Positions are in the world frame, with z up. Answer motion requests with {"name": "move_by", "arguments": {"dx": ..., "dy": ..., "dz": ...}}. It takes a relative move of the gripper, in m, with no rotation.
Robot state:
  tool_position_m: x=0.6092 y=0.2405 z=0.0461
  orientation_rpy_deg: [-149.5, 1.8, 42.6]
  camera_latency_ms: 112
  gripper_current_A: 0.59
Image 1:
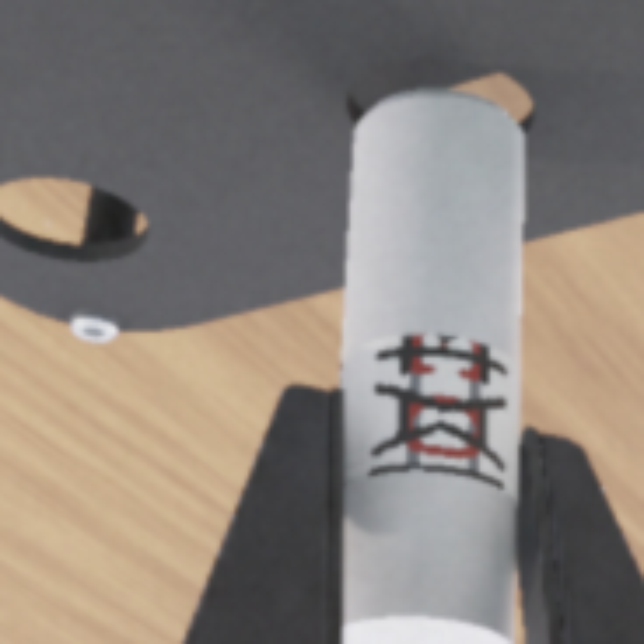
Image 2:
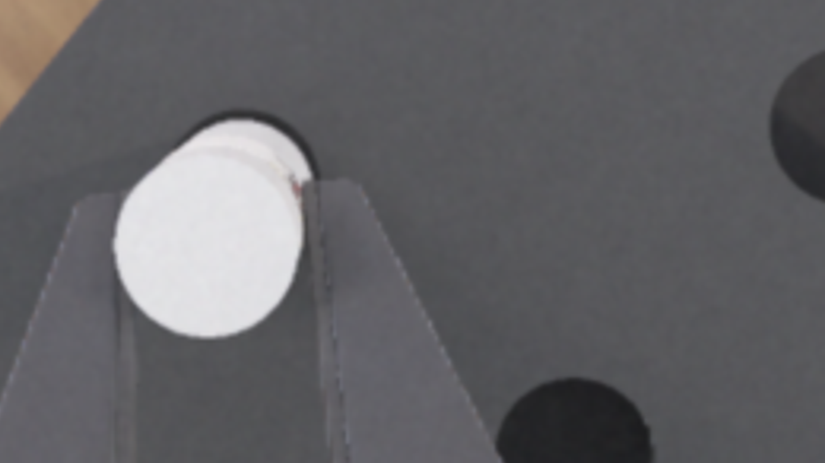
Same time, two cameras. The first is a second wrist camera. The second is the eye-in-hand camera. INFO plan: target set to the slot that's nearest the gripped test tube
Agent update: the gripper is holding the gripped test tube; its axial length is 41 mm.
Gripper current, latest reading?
0.59 A
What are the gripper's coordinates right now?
x=0.6092 y=0.2405 z=0.0461
